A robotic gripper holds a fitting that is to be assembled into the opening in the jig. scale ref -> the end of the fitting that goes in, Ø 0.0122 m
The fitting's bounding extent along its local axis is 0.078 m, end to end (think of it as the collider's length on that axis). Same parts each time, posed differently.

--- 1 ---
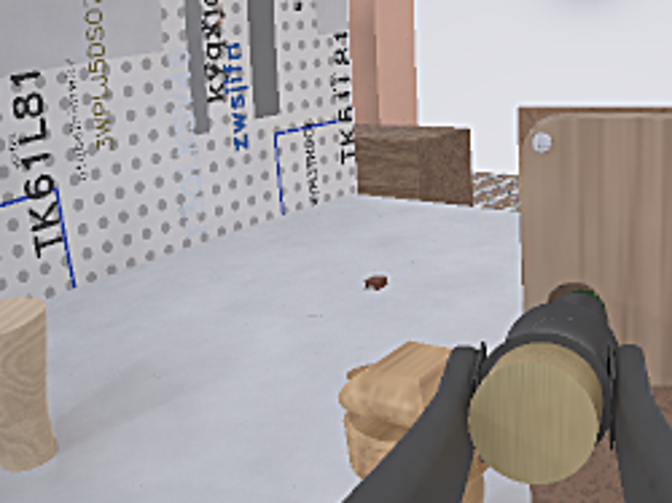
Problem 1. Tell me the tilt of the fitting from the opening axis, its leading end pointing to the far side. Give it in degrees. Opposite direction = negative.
9

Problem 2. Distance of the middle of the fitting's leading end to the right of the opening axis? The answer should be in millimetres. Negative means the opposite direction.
2.0

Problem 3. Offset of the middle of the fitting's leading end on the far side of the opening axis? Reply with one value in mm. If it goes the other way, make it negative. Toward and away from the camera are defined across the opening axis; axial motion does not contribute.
-0.1
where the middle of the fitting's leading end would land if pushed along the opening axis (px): (581, 308)

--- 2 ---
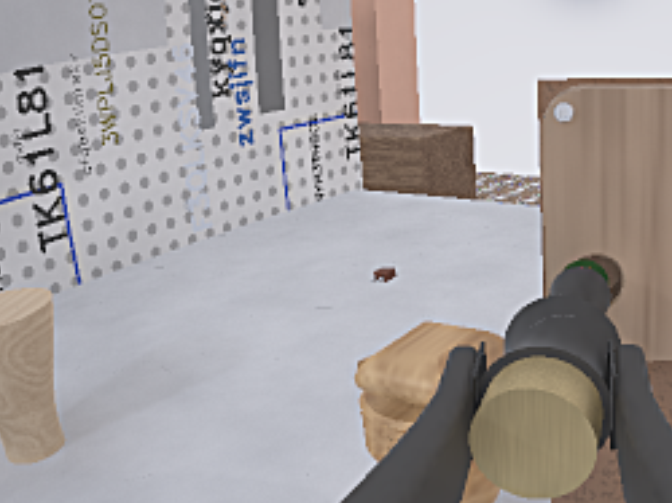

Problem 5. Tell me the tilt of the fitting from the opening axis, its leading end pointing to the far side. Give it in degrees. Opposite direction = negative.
1

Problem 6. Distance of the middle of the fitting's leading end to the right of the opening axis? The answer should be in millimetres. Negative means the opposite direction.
-2.9

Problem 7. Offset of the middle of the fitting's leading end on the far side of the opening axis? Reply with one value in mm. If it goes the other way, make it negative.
-1.0
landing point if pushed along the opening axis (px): (584, 279)

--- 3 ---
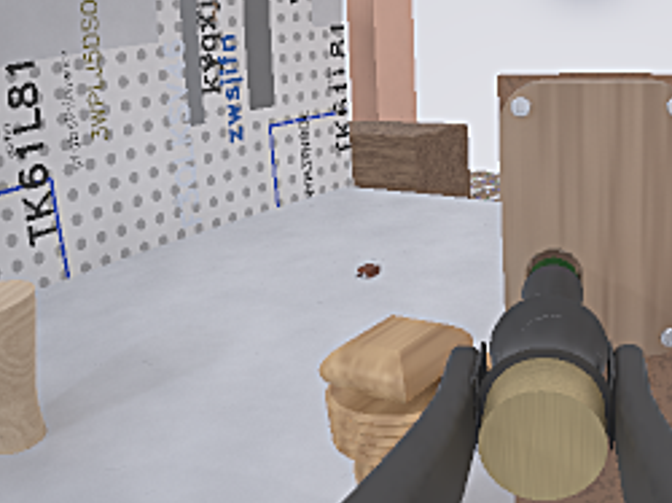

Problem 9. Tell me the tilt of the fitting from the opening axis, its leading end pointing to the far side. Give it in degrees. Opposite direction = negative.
0

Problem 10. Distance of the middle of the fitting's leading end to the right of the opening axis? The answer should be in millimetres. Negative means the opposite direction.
0.0

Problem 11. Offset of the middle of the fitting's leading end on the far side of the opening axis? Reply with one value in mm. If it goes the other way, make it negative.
0.0
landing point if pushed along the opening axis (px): (554, 276)

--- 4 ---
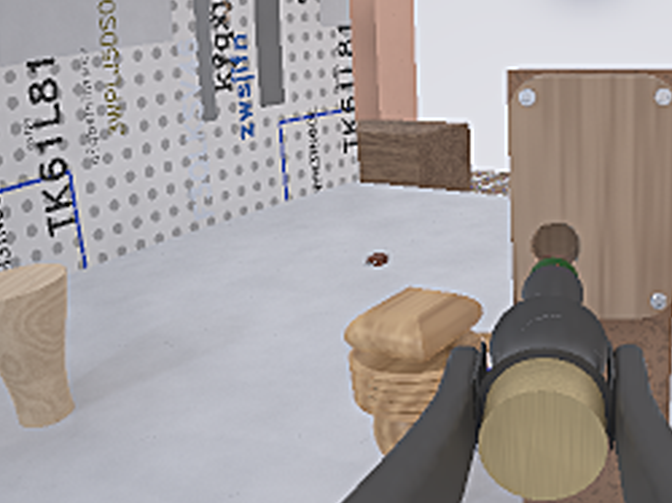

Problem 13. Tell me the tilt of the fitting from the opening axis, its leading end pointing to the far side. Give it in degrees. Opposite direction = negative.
0

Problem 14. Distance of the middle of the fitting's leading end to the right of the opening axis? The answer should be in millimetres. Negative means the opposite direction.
0.0

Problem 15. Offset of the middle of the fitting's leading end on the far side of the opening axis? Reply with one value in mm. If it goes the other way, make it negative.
-0.2
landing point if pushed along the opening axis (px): (556, 246)

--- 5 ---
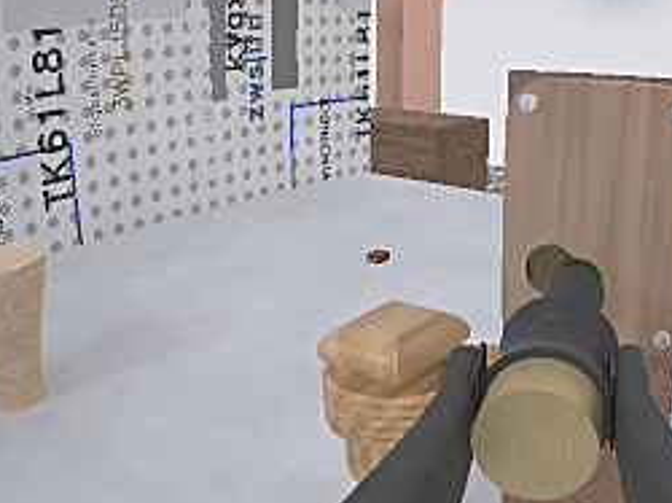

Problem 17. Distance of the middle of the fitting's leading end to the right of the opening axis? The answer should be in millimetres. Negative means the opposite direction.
6.8
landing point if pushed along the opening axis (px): (578, 273)

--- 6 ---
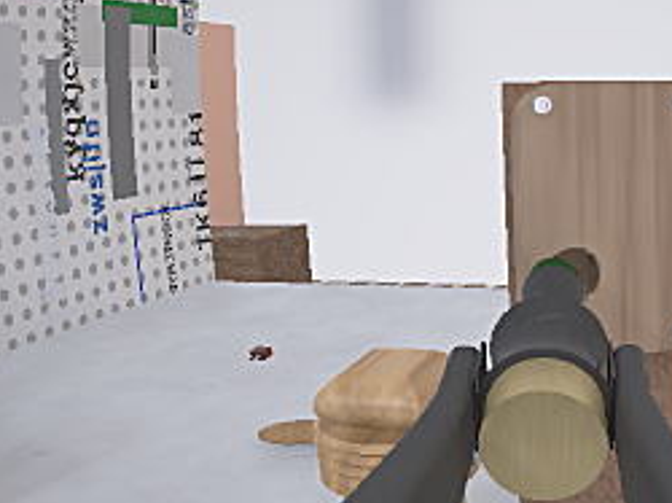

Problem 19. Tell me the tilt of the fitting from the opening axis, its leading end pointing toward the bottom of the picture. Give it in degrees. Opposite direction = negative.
-8

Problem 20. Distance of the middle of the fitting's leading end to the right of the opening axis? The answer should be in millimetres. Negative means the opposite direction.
-5.7

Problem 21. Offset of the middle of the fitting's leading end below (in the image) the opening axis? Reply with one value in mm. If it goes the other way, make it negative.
0.5
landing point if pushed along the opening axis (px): (552, 278)

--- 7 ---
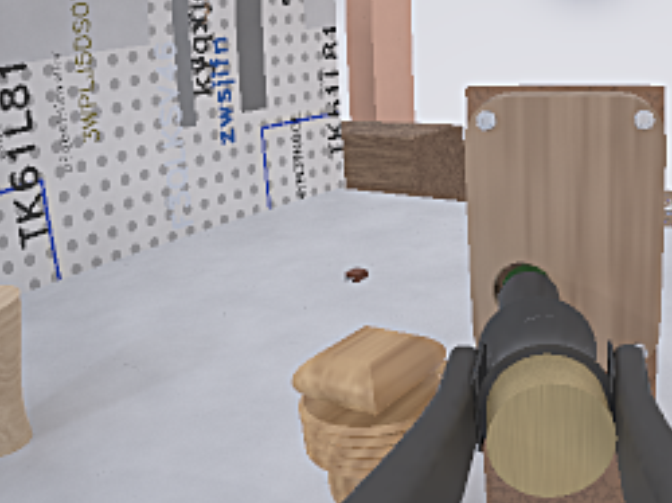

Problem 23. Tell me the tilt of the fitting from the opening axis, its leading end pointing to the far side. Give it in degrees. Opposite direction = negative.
3

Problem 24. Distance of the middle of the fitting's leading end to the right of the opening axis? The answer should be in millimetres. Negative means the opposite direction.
1.3

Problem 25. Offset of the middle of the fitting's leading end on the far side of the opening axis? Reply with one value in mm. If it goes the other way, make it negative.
-1.2
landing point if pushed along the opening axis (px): (527, 287)

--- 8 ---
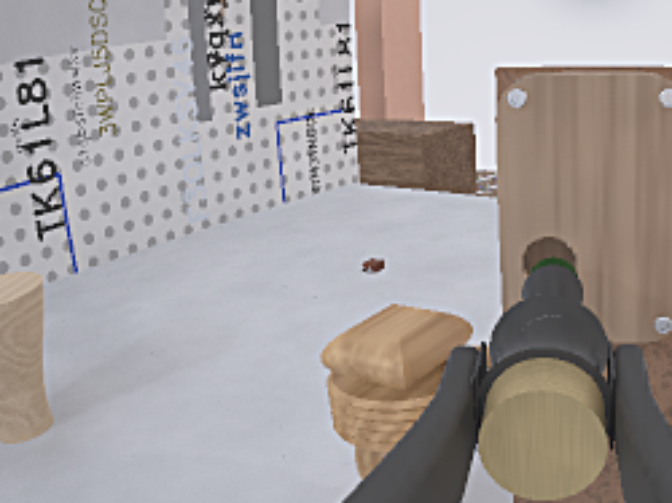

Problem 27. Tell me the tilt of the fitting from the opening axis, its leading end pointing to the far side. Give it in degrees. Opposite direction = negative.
0

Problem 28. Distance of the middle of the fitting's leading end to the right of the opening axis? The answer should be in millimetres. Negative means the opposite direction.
1.5

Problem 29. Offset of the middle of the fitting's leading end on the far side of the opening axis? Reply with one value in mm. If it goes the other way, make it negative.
1.4
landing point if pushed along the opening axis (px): (554, 270)
